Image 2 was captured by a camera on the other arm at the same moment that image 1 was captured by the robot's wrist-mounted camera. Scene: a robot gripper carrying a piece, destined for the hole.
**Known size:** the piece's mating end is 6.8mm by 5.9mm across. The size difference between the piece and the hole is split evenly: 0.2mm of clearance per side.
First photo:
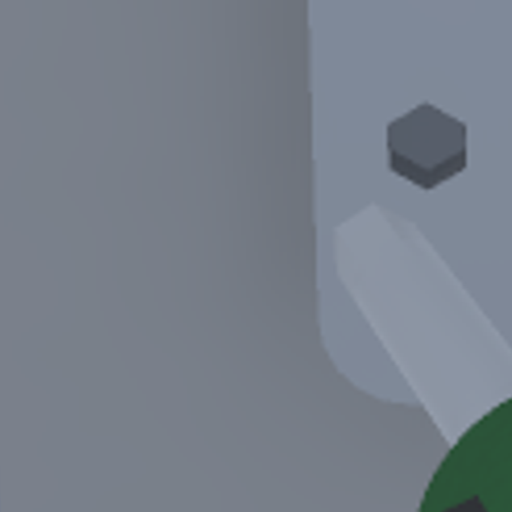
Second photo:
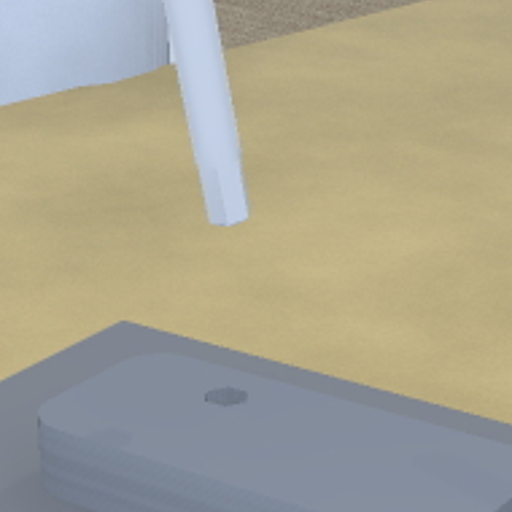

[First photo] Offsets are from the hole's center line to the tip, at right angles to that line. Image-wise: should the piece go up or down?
Up

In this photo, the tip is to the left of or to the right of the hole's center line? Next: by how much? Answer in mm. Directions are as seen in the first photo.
left, 3.8 mm

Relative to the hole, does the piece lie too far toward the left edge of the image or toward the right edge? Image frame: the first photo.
It lies too far toward the left edge.

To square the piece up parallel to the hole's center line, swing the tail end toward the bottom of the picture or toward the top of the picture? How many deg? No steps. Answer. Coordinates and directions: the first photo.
up, 3.0°

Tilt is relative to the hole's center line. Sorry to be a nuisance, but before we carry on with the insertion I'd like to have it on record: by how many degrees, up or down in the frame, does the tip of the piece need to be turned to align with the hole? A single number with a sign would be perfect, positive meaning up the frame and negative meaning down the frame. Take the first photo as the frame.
-3.0°

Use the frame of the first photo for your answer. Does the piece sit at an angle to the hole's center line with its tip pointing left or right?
left
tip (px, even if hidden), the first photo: (373, 246)
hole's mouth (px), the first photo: (426, 146)
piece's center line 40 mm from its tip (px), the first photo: (498, 420)
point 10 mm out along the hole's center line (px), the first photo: (426, 171)
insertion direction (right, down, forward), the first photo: [-0.09, -0.32, 0.94]
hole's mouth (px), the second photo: (226, 396)
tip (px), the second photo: (230, 217)
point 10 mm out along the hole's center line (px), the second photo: (226, 336)
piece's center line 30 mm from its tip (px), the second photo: (193, 29)
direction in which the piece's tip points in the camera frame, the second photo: [0.17, 0.79, 0.58]
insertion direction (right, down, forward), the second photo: [0.01, 0.88, 0.47]
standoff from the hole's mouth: 27.6 mm
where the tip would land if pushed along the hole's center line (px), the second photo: (231, 385)
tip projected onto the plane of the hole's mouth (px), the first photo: (381, 168)

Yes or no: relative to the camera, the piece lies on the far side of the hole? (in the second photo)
Yes

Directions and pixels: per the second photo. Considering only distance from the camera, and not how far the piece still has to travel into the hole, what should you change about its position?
Move it closer to the camera

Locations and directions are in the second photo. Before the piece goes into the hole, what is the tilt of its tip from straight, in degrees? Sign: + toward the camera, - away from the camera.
-8.6°

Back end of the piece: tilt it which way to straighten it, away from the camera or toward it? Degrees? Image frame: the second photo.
Away from the camera, 8.6°
